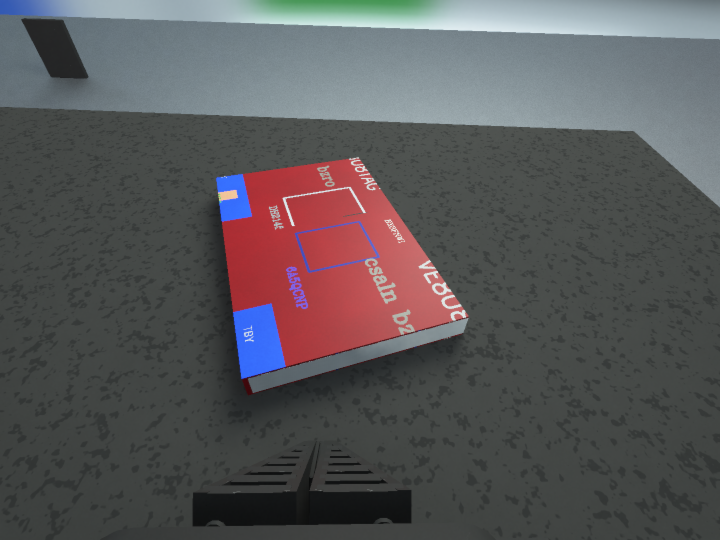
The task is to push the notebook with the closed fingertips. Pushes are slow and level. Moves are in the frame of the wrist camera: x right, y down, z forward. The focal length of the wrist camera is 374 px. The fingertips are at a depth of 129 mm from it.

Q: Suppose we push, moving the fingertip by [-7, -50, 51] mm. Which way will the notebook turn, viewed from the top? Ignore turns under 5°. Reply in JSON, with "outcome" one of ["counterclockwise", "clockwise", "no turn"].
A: {"outcome": "no turn"}

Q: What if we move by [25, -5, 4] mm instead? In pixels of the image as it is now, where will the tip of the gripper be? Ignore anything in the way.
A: [391, 437]
